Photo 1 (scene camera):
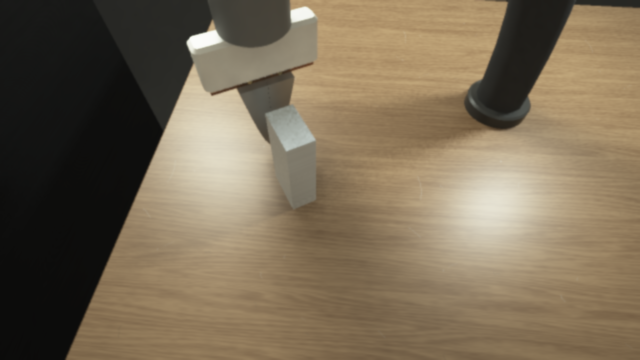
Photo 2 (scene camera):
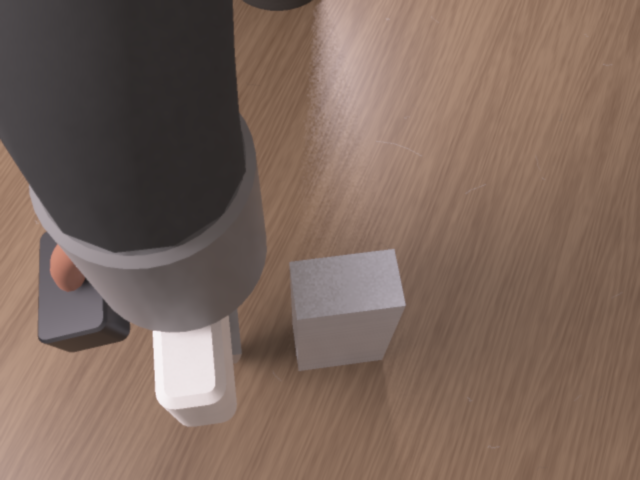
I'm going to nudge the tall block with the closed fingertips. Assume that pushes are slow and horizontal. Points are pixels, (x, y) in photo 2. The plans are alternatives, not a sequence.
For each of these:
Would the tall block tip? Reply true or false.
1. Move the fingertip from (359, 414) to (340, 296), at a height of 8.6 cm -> true
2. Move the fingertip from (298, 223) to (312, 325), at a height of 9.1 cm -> true
